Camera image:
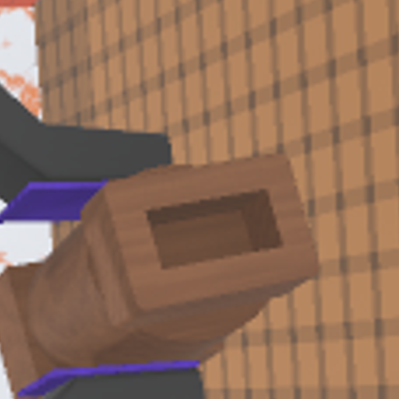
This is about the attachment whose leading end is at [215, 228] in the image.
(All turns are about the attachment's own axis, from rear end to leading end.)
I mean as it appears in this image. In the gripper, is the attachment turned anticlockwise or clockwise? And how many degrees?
8.0° anticlockwise
